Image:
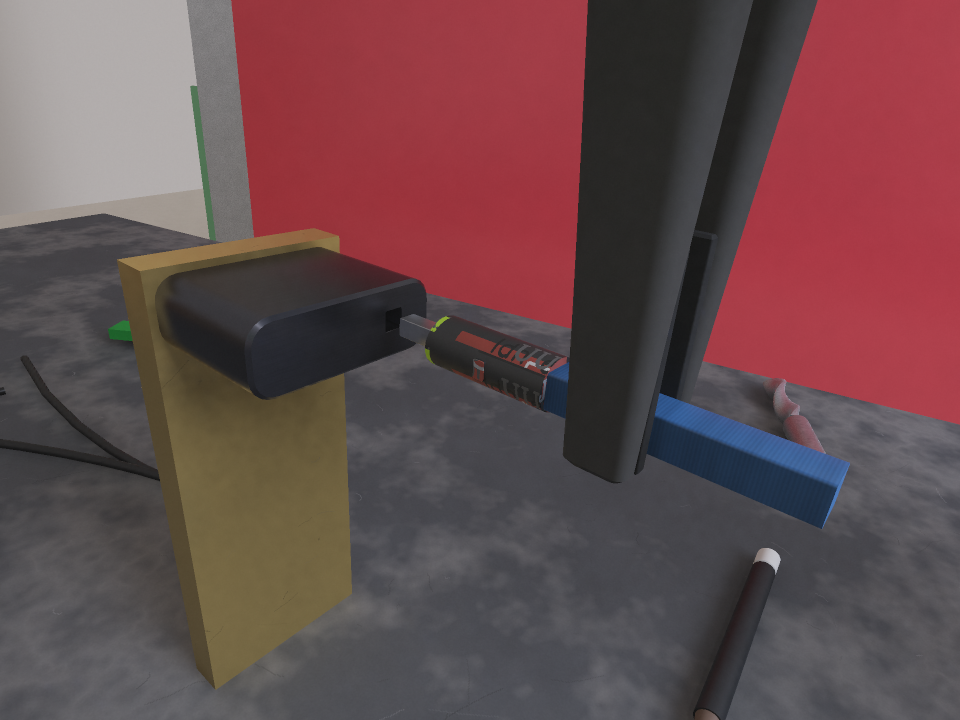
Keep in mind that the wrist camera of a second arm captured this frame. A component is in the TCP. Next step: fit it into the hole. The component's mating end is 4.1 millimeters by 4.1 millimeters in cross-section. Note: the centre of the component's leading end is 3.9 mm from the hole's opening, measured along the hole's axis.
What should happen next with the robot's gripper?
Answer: It's lined up and straight, so guide it straight in.
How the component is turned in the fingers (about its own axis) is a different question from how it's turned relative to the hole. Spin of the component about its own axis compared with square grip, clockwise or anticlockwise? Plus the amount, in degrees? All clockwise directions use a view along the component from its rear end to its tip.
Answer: 0°
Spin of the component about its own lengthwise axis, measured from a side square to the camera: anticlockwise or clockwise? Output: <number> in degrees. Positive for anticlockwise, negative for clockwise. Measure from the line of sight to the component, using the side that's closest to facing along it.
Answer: +30
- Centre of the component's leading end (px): (406, 324)
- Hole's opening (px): (393, 319)
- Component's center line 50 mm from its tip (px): (616, 408)
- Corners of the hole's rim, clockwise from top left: (385, 312), (401, 307), (401, 327), (385, 332)
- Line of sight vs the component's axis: 48°
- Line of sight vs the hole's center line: 47°
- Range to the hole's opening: 13.5 cm
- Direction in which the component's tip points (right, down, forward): [-0.77, -0.32, 0.55]
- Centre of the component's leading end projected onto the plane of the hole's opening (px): (393, 319)
